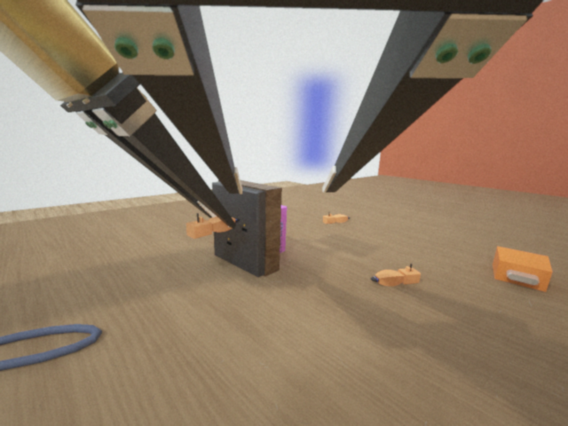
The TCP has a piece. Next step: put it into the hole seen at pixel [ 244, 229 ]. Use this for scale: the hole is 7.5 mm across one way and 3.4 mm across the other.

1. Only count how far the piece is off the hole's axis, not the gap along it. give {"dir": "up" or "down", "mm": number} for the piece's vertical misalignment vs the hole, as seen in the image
{"dir": "up", "mm": 10}
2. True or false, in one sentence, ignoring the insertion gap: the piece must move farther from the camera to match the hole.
True, it must move farther from the camera.
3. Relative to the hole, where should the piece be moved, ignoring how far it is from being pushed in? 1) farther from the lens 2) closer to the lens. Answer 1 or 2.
1
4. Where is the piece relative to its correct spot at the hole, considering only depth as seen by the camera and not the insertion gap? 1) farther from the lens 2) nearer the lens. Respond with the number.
2
